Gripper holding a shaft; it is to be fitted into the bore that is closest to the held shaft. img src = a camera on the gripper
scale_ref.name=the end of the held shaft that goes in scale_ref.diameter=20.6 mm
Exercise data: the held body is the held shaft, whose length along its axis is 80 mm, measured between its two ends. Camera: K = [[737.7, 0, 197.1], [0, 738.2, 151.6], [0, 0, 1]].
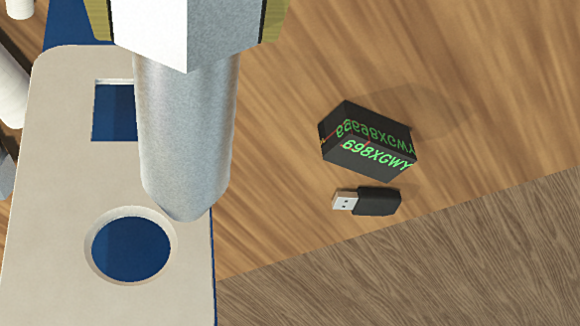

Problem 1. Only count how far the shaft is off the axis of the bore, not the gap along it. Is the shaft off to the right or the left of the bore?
It's off to the right.
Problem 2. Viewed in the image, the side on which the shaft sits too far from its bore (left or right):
Right
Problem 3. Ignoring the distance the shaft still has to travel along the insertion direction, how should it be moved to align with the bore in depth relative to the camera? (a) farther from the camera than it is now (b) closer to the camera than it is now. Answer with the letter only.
a
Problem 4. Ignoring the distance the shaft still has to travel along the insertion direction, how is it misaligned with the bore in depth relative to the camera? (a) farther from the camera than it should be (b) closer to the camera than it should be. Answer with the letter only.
b
